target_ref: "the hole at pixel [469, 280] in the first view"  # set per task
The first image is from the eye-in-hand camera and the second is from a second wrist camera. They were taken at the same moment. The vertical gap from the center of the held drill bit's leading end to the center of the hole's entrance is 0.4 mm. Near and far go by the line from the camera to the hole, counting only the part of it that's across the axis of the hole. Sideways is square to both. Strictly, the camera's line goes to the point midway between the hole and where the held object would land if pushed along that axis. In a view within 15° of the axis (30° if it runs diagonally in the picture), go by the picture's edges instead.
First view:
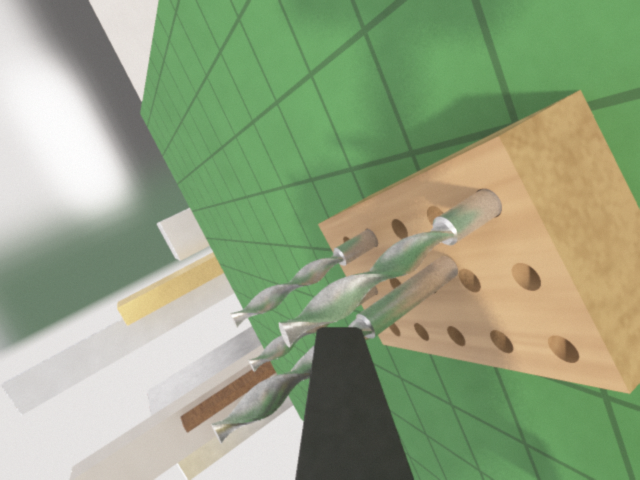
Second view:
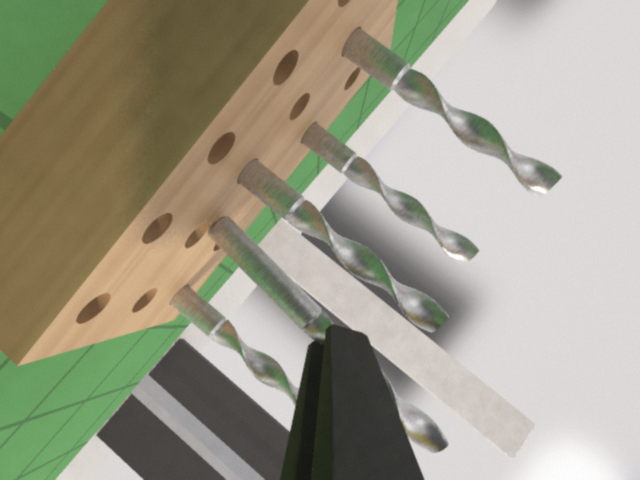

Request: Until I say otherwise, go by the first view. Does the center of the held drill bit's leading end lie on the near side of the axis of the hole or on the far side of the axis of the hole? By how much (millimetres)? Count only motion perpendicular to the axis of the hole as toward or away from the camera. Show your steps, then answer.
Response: The first view: leading end at [449, 265], hole at [469, 280]
The second view: leading end at [217, 224], hole at [196, 235]
Let g be the gap along the axis, d the offset away from the first view's camera, and s the offset downward in the first view
s ≈ -6.5 mm
In the first view it looks 1.7 mm out along the axis: 0.82 g + 0.57 d + 0.02 s = 1.7
In the second view it looks -5.4 mm across the axis (down is positive): -0.87 d + 0.49 s = -5.4
Solving: g = 0.5 mm, d = 2.5 mm
Final answer: 2.5 mm to the far side
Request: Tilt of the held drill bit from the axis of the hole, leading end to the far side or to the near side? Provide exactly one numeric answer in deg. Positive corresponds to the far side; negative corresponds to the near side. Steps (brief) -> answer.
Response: If it were straight, the held drill bit would be seen about 56° from end-on
It's seen about 50° from end-on
Its tail end leans 56 - 50 = 6° to the near side, so its leading end points to the far side
Final answer: +6
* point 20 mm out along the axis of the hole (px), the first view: [417, 318]
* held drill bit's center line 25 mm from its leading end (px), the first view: [388, 309]
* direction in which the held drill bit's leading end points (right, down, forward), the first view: [0.78, -0.43, 0.46]
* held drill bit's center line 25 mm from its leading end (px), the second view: [287, 295]
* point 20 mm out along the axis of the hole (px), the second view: [260, 289]
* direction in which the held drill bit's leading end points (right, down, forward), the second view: [-0.71, -0.70, 0.09]
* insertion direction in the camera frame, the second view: [-0.78, -0.62, 0.11]
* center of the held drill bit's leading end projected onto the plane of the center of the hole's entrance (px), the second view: [215, 223]
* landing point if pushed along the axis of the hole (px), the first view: [450, 265]
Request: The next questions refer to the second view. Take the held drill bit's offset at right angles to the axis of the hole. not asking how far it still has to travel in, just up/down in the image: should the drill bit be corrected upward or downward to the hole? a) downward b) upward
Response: a
